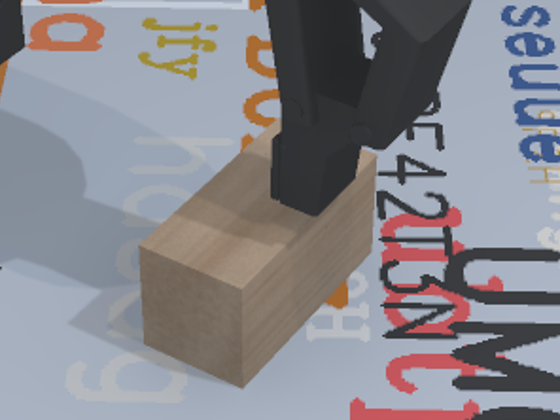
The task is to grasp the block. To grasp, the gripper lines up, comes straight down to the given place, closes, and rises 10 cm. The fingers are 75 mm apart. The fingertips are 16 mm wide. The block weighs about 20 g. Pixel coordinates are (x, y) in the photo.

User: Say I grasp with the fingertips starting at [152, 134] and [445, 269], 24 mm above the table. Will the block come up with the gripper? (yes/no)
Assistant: yes
